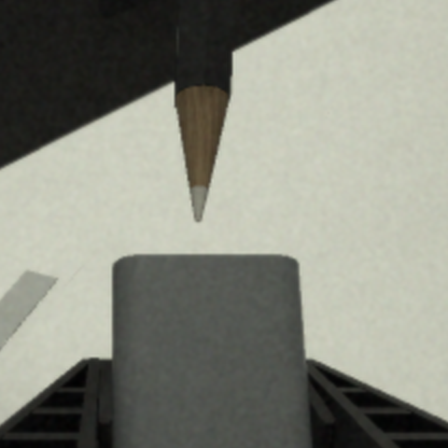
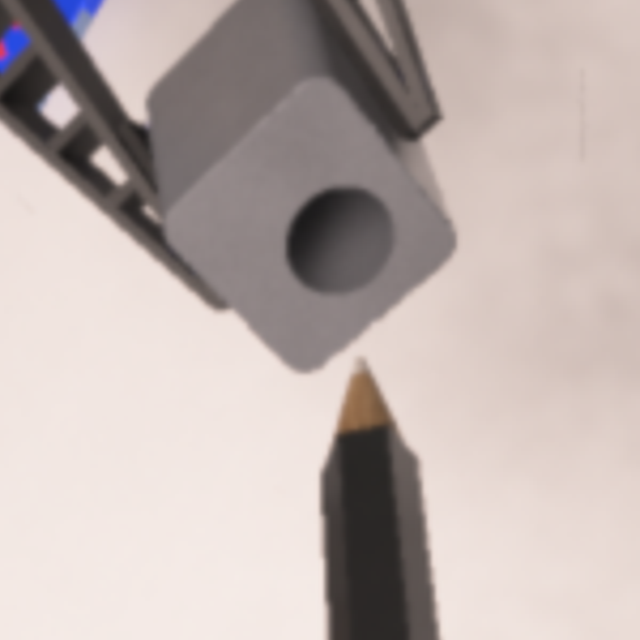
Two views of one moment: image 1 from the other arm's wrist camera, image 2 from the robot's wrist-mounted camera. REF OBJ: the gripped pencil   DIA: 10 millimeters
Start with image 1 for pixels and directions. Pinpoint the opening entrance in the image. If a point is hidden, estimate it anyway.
(182, 301)

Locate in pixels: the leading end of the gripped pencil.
(198, 221)

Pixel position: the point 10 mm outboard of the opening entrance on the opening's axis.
(180, 238)

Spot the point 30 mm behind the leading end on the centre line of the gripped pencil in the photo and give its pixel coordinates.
(204, 45)

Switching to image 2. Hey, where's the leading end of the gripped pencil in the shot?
(359, 360)

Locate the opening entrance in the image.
(340, 241)

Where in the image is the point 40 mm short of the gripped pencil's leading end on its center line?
(378, 587)

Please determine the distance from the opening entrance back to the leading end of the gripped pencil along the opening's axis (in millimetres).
15 mm

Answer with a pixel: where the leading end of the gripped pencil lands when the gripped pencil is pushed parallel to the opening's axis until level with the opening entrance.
(340, 285)

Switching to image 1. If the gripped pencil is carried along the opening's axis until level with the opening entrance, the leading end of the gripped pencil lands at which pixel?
(201, 311)

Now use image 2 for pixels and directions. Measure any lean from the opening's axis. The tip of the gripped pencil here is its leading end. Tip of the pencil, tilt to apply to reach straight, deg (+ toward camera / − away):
4.4°

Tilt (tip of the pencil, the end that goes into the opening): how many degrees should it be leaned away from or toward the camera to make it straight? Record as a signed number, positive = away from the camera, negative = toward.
-4.4°

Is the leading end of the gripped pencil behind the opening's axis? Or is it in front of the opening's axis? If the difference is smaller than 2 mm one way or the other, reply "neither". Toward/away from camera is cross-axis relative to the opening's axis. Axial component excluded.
Behind

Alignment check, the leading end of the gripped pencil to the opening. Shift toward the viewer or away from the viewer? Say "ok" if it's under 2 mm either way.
Toward

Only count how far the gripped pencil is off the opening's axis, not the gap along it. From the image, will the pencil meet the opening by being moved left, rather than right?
No

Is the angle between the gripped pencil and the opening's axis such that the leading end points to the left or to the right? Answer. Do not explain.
Right
